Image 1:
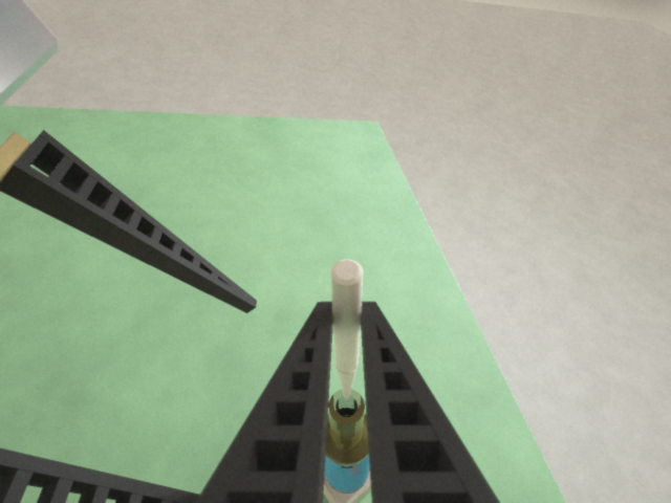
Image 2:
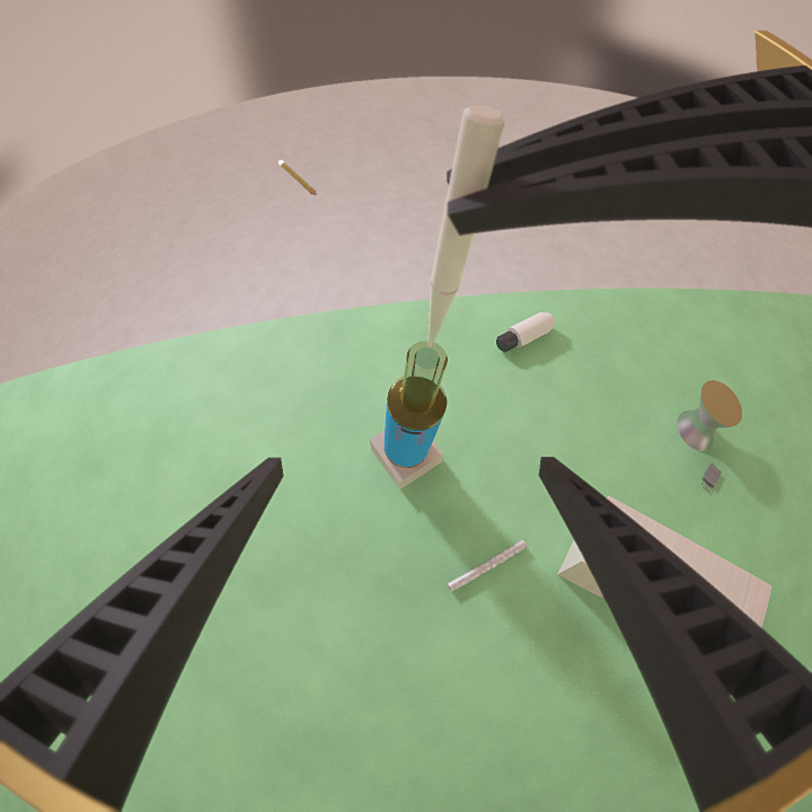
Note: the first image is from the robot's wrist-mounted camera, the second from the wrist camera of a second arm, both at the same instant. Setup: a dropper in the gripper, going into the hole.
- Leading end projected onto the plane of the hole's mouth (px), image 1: (346, 406)
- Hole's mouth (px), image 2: (427, 358)
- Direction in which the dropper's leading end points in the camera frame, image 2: [-0.08, 0.40, 0.91]
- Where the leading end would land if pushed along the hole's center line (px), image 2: (427, 358)
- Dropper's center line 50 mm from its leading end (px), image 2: (455, 240)
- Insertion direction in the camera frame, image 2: [-0.07, 0.40, 0.92]
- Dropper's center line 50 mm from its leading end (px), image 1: (346, 338)
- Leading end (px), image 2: (430, 345)
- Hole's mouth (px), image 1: (346, 406)
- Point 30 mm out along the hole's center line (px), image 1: (346, 376)
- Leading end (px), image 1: (346, 398)
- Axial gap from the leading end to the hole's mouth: 8.8 mm
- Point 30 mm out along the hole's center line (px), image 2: (438, 308)
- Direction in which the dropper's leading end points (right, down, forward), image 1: [0.01, 0.64, 0.77]

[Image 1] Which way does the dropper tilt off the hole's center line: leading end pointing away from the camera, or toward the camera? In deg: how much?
0 degrees
